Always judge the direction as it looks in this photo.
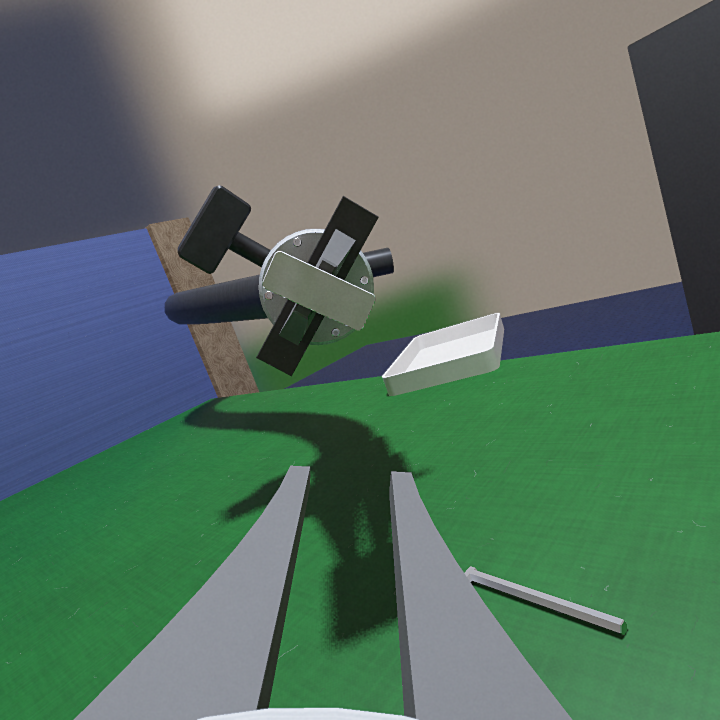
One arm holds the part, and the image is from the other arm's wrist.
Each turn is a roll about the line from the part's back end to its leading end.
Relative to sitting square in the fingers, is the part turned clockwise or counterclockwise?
Counterclockwise
